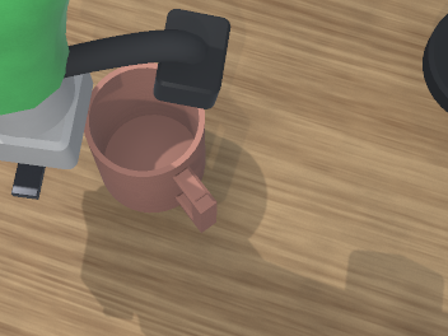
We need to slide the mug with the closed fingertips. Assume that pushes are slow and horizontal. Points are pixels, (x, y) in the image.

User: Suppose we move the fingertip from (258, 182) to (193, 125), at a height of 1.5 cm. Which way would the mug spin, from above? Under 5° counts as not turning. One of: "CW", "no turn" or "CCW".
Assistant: CCW
